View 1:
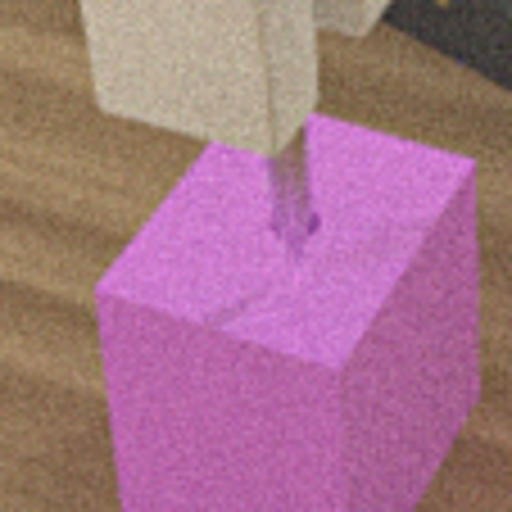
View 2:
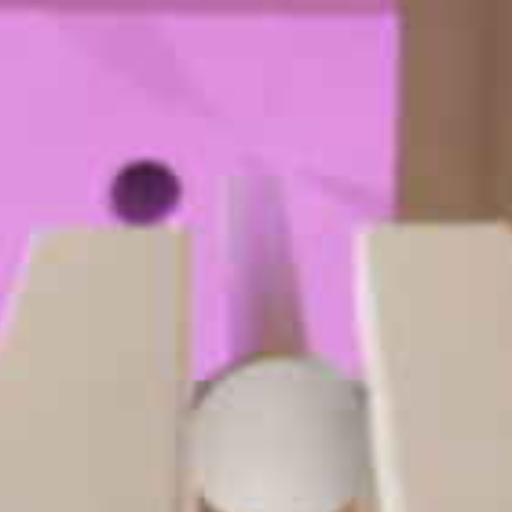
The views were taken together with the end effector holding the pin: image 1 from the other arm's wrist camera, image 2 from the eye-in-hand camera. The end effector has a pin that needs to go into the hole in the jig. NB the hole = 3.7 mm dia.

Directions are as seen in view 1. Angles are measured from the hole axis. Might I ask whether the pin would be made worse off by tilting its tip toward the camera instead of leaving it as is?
No
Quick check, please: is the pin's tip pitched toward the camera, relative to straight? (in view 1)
No
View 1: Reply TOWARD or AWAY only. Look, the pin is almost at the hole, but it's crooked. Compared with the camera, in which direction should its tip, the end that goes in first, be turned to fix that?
TOWARD
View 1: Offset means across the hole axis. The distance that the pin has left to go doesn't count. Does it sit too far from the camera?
No.
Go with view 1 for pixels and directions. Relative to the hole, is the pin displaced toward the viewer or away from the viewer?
Toward the viewer
